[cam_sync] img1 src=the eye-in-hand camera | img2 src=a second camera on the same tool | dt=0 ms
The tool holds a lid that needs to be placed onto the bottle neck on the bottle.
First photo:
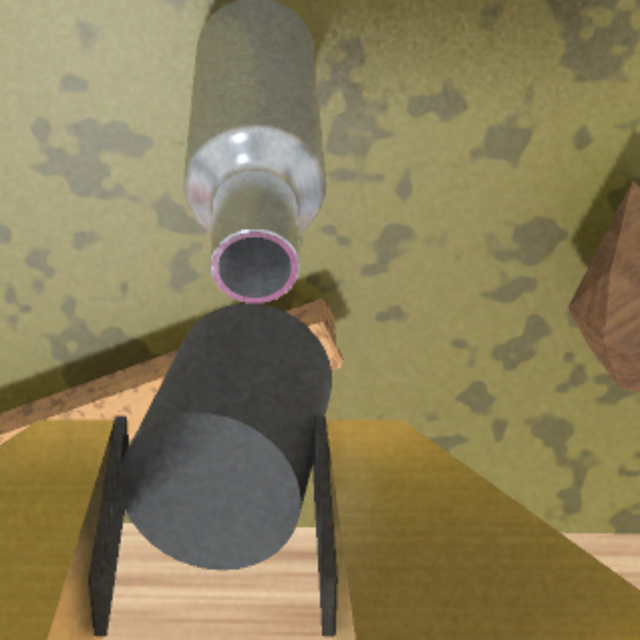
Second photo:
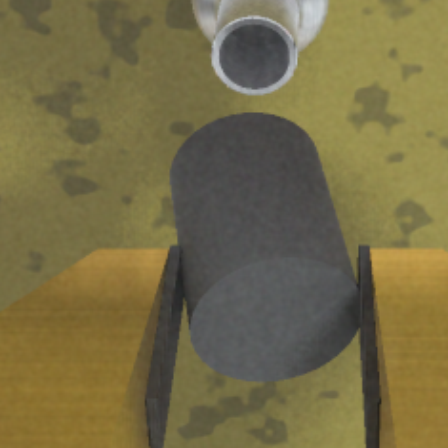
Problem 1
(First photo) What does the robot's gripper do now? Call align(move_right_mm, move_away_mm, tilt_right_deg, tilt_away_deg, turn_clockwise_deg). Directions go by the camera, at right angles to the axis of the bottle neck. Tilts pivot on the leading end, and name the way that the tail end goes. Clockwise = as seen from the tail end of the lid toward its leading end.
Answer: align(0.0, 3.1, 10, 10, 0)
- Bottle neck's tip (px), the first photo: (254, 267)
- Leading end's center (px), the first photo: (254, 373)
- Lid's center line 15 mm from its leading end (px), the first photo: (227, 445)
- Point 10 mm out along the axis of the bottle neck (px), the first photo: (254, 313)
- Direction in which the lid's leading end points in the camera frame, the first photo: [0.19, -0.39, 0.90]
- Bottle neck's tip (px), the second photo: (254, 57)
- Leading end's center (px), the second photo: (244, 171)
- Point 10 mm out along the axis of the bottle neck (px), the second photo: (250, 89)
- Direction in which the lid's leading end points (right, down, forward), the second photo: [-0.17, -0.57, 0.80]
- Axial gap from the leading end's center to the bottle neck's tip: 25 mm
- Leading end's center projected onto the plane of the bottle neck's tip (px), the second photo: (254, 77)
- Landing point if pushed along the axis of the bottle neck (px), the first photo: (255, 248)

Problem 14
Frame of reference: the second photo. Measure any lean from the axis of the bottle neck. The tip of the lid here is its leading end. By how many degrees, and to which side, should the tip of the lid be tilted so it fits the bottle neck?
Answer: 11.5° to the right

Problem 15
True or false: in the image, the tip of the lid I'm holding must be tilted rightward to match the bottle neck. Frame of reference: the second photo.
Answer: True
